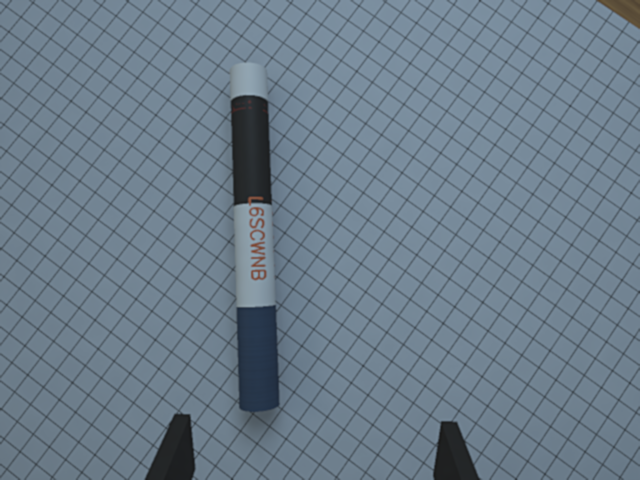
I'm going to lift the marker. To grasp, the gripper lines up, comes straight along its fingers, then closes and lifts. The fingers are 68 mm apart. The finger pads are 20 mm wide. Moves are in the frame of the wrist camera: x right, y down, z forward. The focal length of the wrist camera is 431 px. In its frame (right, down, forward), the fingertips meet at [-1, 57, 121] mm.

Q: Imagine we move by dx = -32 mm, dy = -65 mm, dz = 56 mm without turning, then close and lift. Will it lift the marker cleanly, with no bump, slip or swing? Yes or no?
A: Yes

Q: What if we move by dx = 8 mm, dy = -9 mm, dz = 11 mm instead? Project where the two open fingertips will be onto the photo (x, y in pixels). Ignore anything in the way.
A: [229, 392] and [451, 399]

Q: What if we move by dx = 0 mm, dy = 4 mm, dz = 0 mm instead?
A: [193, 454] and [434, 460]

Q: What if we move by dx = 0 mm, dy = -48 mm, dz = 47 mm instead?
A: [229, 261] and [403, 265]
